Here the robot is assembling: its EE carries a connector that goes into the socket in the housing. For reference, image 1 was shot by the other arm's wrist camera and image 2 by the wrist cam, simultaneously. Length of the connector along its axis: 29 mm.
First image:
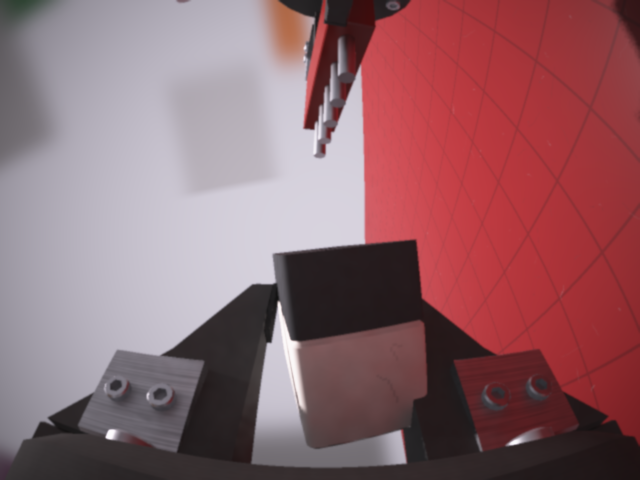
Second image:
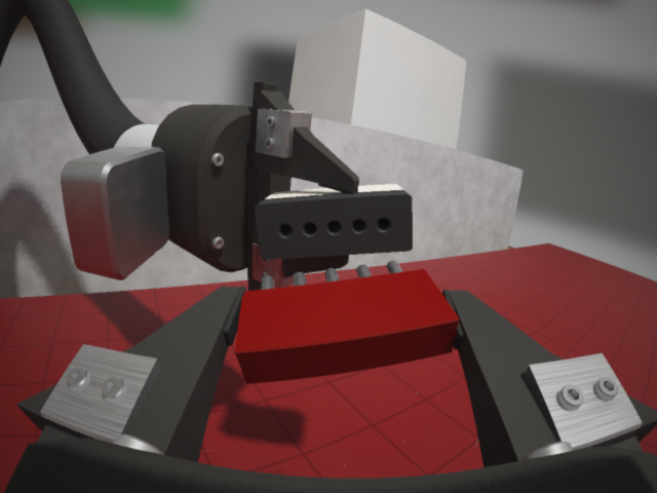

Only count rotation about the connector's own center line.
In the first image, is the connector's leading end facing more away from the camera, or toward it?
toward
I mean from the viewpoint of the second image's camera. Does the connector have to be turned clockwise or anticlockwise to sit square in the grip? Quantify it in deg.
clockwise, 3 degrees
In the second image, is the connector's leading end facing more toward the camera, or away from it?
away
